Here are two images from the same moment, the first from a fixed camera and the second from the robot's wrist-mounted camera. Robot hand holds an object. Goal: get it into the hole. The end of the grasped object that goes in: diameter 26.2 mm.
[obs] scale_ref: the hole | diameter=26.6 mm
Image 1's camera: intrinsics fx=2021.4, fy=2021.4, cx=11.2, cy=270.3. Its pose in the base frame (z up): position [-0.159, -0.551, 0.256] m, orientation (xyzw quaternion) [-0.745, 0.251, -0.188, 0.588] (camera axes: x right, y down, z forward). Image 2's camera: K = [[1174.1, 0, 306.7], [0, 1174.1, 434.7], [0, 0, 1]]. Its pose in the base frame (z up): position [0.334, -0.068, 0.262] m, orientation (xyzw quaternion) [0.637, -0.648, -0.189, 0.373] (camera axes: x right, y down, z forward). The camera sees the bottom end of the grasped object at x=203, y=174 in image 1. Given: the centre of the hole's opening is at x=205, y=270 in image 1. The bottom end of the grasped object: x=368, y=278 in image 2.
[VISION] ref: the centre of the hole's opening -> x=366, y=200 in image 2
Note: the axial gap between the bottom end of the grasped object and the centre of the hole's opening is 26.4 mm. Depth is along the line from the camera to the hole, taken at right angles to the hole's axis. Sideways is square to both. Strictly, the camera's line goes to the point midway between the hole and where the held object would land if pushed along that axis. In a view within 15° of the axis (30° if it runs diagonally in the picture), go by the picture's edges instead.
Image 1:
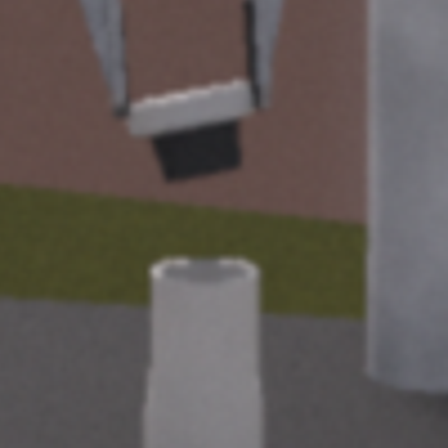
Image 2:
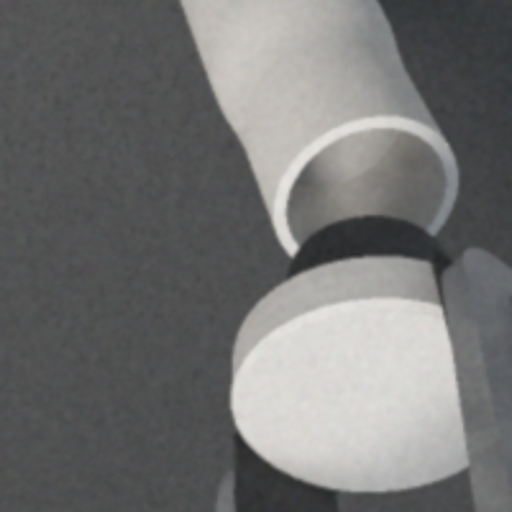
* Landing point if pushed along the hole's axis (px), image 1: x=202, y=262
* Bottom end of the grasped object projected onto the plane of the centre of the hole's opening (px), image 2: x=321, y=170
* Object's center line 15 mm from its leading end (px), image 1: x=193, y=124
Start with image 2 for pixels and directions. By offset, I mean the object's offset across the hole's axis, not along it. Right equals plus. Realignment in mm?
4.5 mm
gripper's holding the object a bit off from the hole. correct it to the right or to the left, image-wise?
to the right
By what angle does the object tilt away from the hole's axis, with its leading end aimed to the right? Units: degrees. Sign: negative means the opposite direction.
14
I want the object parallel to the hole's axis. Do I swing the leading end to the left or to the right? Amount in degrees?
14° left
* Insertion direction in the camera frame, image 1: [0.02, 0.97, 0.24]
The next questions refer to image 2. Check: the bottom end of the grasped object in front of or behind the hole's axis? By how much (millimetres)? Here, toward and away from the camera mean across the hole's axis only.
9.4 mm in front
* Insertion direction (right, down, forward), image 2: [-0.24, -0.72, 0.65]
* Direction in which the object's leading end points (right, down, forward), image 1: [0.20, 0.98, 0.09]
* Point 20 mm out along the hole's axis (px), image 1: x=205, y=203
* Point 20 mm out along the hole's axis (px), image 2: x=404, y=280
